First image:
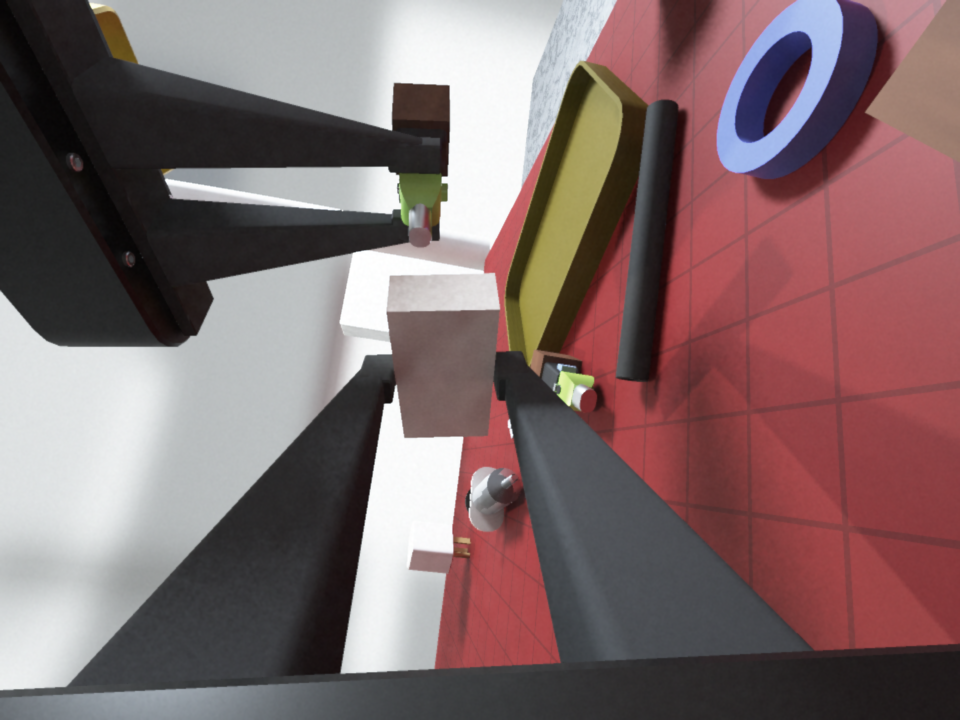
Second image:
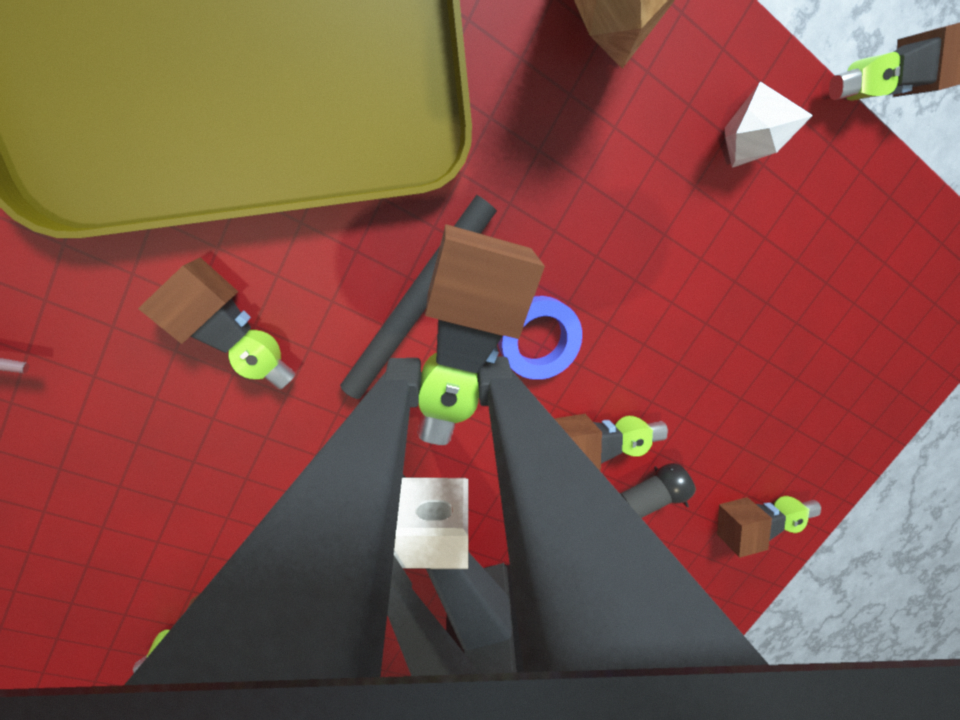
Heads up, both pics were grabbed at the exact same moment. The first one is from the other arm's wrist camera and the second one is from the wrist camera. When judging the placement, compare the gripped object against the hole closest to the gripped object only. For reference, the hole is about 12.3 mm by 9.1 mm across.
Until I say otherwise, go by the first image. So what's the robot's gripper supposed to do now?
Tilt the gripped object's tail end 16° farther from the camera, pivoting on its leading end. Turn it 2° clockwise, as seen from its tail end. Move the gripped object 2.9 mm right and 0.6 mm farther from the camera. Then guide it straight in.
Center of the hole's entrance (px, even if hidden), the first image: [428, 302]
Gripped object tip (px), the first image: [420, 237]
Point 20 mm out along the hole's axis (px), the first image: [428, 261]
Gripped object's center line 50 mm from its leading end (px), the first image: [421, 135]
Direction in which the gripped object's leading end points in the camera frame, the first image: [0.03, 0.89, -0.45]
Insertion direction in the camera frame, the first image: [0.04, 0.74, -0.67]
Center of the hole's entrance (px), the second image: [434, 510]
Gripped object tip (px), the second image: [433, 437]
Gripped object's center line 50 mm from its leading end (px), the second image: [479, 286]
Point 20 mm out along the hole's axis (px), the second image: [432, 462]
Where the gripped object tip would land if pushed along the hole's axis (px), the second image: [435, 516]
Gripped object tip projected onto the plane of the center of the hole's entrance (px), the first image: [418, 301]
